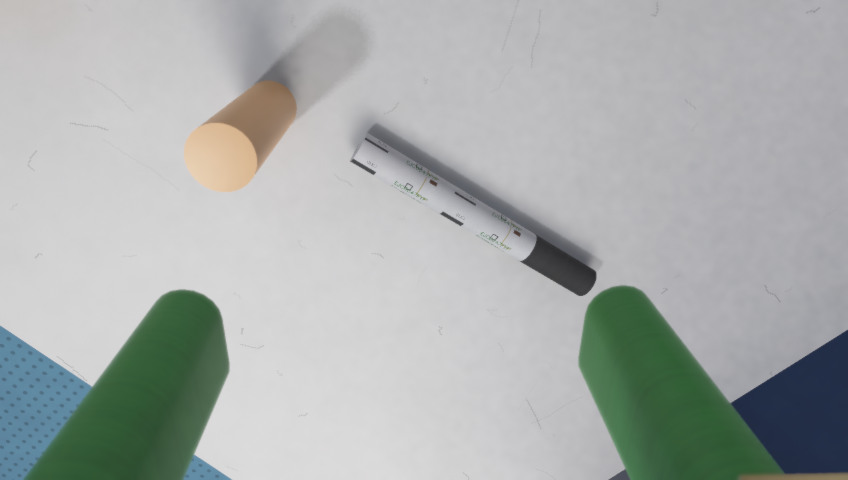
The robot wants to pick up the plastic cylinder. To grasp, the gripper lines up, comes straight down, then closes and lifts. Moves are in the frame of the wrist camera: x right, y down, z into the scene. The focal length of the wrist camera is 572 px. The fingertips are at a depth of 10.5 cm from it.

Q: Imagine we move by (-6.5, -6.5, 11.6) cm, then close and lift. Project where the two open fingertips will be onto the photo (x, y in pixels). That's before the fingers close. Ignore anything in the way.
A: (160, 118) and (330, 119)

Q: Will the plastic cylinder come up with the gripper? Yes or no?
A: Yes

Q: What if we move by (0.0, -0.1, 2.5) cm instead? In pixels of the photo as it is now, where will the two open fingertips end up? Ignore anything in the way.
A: (264, 316) and (551, 312)

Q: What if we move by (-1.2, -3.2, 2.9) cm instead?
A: (217, 181) and (496, 181)
